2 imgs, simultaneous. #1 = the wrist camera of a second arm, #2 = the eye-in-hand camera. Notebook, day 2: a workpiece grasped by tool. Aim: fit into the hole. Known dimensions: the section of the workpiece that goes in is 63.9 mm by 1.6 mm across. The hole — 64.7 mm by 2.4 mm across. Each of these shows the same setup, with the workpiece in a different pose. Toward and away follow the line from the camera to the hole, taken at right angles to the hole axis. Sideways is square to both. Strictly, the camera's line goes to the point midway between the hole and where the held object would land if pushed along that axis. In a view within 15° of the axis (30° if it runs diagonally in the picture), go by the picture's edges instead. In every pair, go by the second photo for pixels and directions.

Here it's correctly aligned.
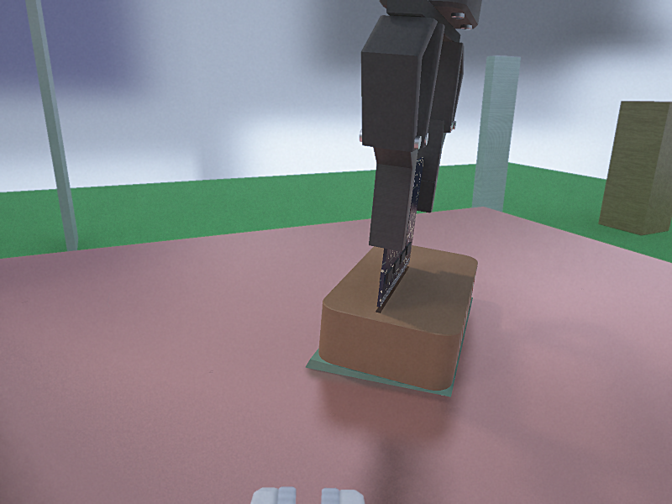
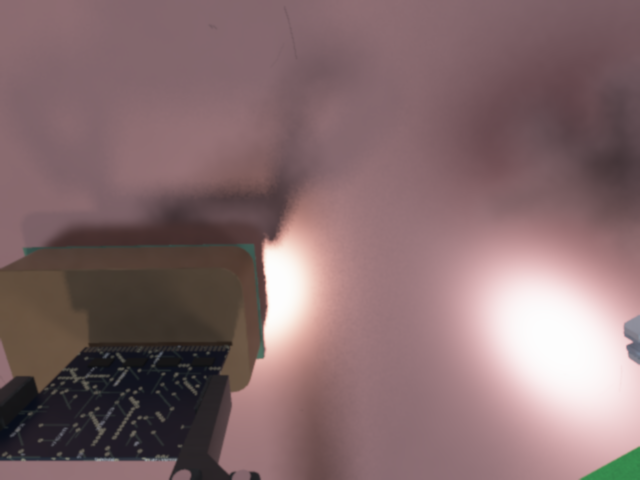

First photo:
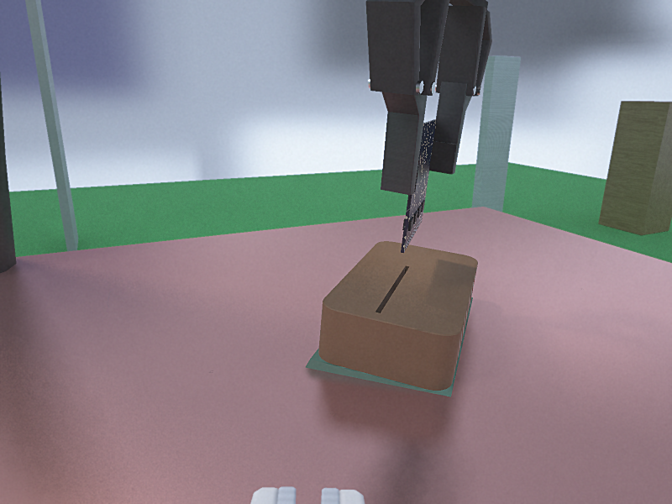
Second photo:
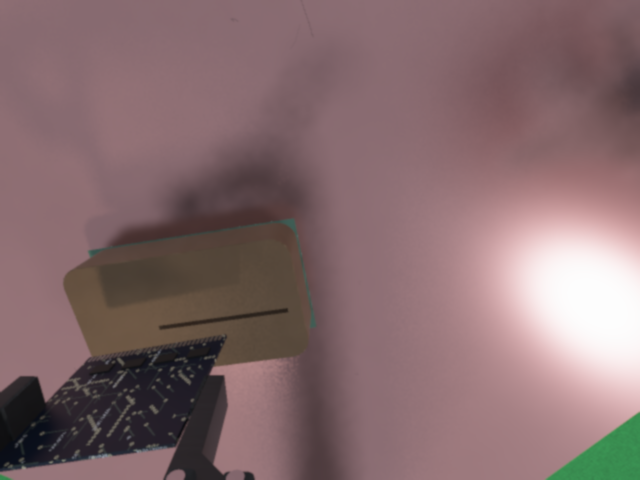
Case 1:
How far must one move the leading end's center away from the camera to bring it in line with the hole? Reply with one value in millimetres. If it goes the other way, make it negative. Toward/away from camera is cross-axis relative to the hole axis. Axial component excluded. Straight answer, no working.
-15

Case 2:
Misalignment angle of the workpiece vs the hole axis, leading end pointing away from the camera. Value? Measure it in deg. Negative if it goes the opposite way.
-1

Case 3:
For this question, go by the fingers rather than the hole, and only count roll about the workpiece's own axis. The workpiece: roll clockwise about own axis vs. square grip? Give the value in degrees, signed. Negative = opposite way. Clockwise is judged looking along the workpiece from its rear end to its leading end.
-11

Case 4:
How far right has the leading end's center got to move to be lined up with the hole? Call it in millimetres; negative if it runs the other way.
+19
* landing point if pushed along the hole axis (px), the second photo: (174, 322)
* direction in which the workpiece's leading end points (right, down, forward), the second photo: [0.04, -0.32, 0.95]

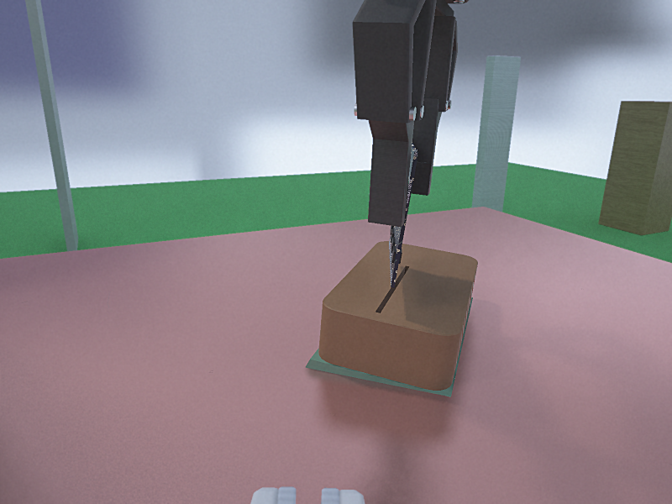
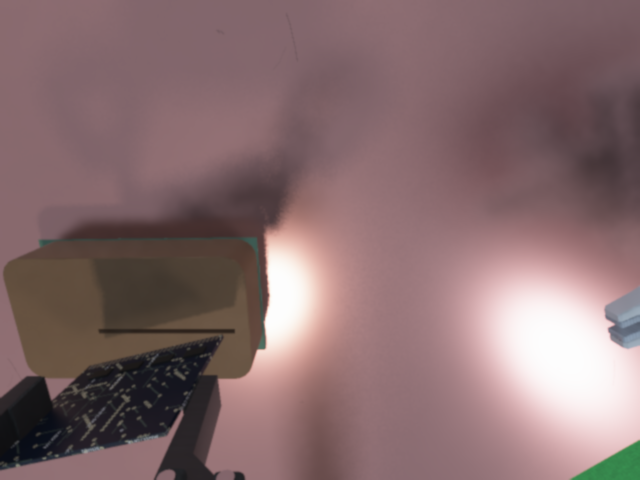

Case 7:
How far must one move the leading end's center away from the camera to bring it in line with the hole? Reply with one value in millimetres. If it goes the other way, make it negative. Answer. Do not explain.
-3

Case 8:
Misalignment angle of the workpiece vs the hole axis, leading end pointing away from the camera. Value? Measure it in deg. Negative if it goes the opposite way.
+1

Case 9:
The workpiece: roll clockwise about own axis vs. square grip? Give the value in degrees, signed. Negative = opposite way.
-14

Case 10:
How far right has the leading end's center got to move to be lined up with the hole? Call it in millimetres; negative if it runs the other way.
-2
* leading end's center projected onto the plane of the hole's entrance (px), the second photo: (166, 337)
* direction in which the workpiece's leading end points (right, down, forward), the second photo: [0.05, -0.26, 0.97]

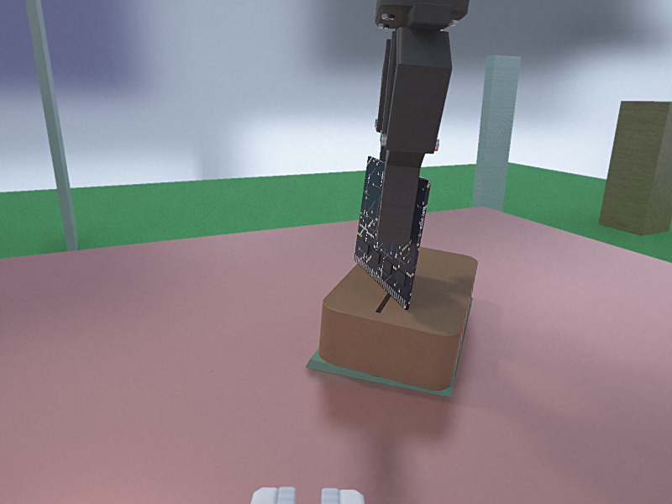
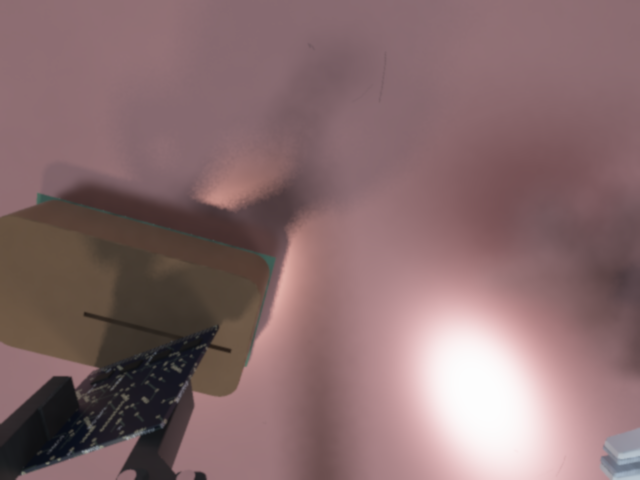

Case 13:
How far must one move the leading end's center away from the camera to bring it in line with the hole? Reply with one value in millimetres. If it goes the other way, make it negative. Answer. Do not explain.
-8

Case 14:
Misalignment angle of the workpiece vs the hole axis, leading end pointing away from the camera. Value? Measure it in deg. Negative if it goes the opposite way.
+1

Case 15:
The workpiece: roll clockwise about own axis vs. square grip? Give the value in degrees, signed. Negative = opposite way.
-21
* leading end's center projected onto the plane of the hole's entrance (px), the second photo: (155, 349)
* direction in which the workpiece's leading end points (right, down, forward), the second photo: [0.04, -0.29, 0.96]
